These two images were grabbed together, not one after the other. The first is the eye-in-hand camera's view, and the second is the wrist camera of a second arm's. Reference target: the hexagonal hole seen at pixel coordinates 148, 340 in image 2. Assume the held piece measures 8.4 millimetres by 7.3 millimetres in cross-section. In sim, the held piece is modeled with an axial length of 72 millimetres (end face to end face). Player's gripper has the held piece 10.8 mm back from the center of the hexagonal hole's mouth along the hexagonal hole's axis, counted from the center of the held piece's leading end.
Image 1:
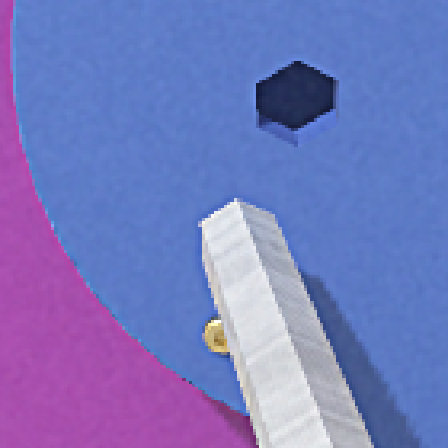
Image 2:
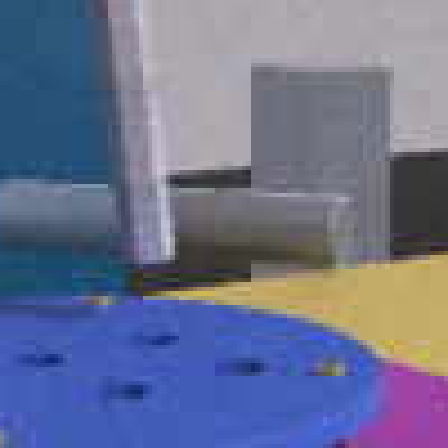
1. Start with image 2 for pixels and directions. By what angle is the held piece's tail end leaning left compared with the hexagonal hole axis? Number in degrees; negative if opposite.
5.6
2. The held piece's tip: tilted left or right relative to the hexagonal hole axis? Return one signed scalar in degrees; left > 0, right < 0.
-5.6
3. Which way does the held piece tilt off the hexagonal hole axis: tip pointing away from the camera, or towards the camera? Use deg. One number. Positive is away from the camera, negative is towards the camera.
4.2
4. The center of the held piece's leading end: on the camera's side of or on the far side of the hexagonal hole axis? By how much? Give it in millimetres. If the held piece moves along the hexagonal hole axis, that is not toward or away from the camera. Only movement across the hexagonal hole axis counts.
far side, 11.7 mm
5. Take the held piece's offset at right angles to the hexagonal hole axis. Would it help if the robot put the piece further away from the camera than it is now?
No
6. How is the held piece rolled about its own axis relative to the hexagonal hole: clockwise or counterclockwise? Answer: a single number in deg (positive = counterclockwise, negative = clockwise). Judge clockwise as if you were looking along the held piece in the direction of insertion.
0.0
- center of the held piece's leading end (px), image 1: (237, 237)
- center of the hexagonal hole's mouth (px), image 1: (297, 104)
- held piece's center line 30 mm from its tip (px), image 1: (301, 411)
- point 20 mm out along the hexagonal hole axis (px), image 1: (316, 189)
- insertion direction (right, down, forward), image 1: [-0.04, -0.36, 0.93]
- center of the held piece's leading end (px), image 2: (149, 258)
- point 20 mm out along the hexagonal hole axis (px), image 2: (146, 213)
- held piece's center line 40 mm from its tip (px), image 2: (120, 13)
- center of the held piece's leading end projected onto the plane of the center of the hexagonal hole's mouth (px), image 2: (150, 323)
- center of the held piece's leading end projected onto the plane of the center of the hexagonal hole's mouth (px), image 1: (233, 189)
